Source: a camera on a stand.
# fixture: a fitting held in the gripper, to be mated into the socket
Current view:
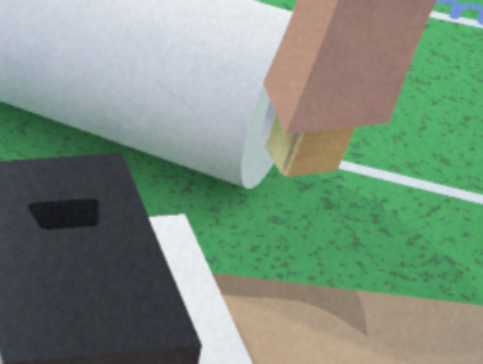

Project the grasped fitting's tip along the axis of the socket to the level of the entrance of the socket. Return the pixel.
(289, 219)
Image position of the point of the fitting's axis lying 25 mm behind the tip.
(355, 27)
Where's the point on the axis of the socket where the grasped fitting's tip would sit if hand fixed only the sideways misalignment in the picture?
(72, 152)
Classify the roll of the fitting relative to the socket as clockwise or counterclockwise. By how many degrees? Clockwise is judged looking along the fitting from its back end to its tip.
counterclockwise, 3 degrees
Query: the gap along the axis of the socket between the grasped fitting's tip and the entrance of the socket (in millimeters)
11.1 mm
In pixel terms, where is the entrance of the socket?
(66, 214)
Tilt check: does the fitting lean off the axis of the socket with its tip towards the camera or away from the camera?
away
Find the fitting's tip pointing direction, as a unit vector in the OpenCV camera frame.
[-0.06, 0.55, 0.83]
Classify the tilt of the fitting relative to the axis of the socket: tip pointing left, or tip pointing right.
left
